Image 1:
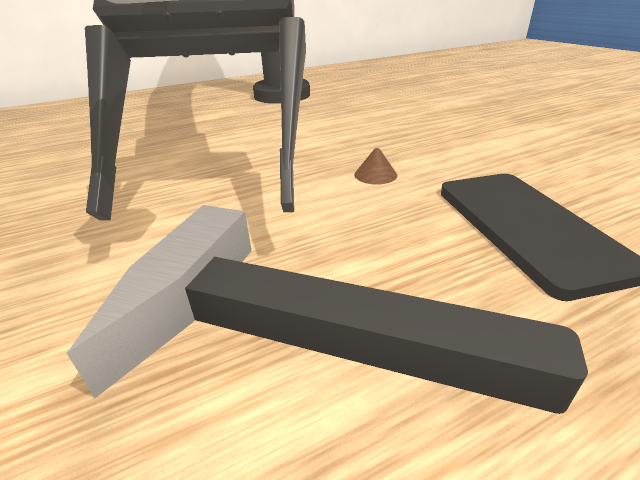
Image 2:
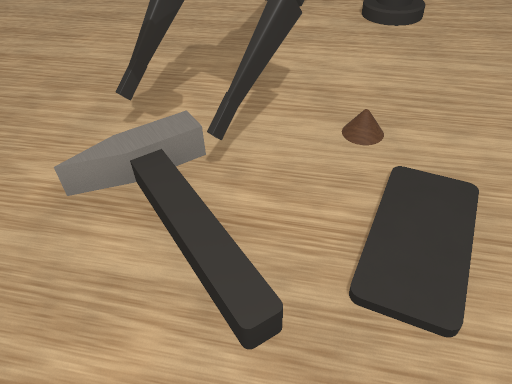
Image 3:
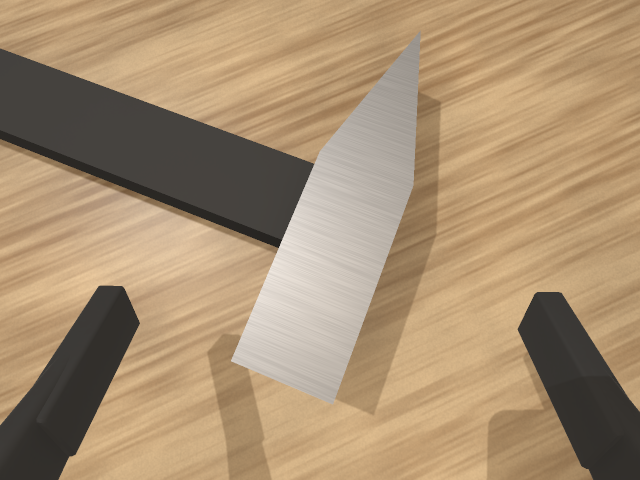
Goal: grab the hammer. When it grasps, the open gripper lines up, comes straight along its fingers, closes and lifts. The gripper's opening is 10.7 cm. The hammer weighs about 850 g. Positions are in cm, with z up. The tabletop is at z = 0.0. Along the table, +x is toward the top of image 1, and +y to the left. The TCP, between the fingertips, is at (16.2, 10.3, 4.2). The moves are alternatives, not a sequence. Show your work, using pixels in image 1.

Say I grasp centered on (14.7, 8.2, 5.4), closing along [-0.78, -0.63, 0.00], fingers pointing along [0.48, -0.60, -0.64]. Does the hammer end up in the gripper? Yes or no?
Open fingertips: (181, 174) and (271, 247)
Their height above the table: 5.4 cm
Way in: clear.
Between the pads: nothing. They close 2.3 cm to the side of it.
Answer: No

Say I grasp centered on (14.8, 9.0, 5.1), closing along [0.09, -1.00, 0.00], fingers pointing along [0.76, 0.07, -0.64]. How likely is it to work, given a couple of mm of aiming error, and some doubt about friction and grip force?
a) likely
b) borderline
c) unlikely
Open fingertips: (106, 217) and (300, 204)
Their height above the table: 5.1 cm
Way in: clear.
Between the pads: nothing. They close 1.8 cm to the side of it.
Answer: c
